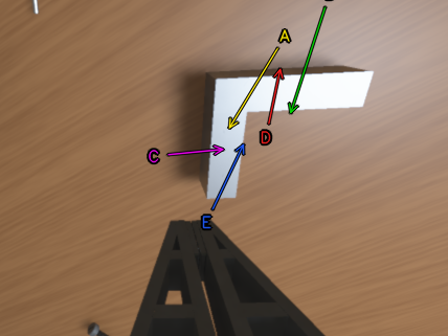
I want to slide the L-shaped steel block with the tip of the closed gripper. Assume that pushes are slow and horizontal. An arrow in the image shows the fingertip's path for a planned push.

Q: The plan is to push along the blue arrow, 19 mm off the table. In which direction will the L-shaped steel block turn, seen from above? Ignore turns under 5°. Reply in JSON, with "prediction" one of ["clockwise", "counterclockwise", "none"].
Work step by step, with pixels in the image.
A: The push goes from [212, 209] to [243, 144].
In the image, it goes mostly up.
The center of mass is at [254, 115].
The push's line passes through the center of mass.
Pushing up, through the center of mass, slides it with almost no turn.
Answer: {"prediction": "none"}
